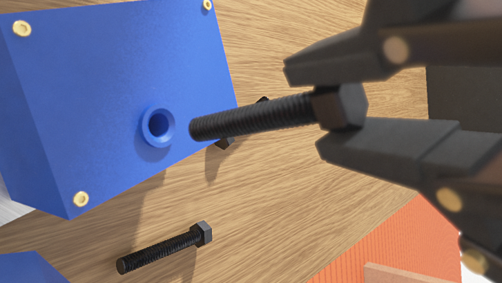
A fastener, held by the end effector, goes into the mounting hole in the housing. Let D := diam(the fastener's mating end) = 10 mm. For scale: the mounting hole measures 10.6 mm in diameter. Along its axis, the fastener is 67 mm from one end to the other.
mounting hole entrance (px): (161, 125)
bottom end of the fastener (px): (197, 129)
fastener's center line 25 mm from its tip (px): (243, 120)
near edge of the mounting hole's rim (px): (151, 125)
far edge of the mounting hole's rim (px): (171, 125)
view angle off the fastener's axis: 38°
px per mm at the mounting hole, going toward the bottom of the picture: 2.4
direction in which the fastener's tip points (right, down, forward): [-0.73, 0.17, 0.66]
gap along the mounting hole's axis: 24.1 mm
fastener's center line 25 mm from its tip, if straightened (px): (246, 129)
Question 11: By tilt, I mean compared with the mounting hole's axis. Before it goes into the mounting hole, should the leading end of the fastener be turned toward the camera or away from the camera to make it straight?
toward
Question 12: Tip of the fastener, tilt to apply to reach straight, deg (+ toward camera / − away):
3°
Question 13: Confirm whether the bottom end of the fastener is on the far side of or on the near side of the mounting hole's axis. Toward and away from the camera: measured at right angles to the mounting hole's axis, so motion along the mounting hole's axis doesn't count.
near side
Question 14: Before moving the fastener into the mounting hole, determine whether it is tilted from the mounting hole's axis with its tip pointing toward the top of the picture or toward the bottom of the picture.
down
